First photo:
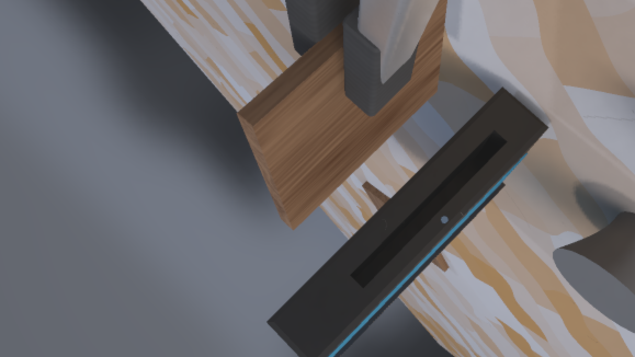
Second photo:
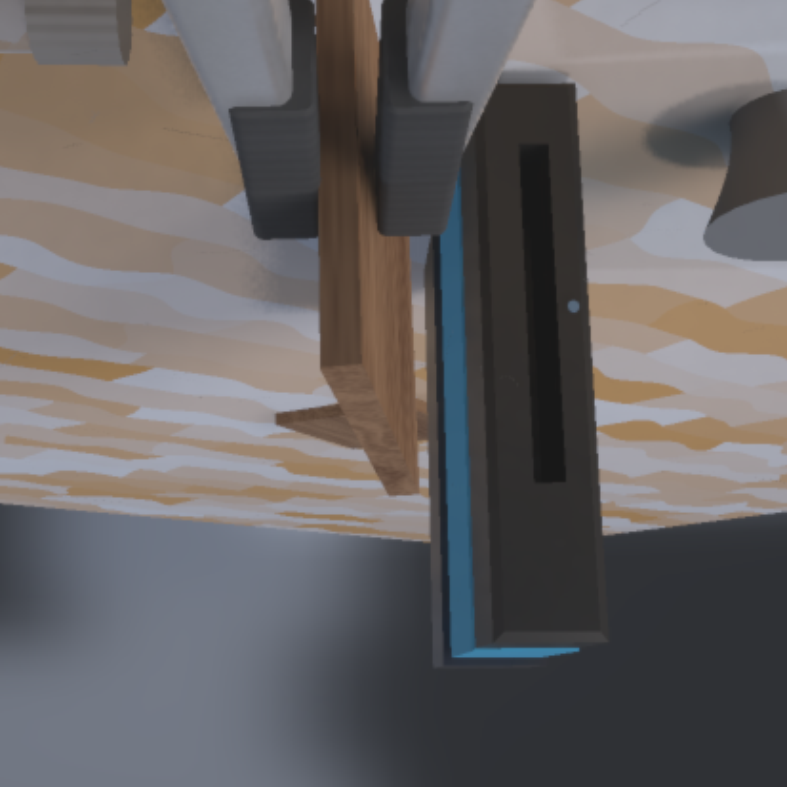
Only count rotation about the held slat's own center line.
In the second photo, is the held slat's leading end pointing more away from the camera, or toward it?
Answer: away
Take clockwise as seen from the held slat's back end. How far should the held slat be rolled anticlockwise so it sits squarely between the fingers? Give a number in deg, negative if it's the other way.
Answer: 0
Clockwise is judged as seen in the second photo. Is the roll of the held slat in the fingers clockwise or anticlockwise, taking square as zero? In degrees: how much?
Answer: 0 degrees
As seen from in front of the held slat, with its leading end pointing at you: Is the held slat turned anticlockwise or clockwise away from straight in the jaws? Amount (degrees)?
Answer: 0 degrees
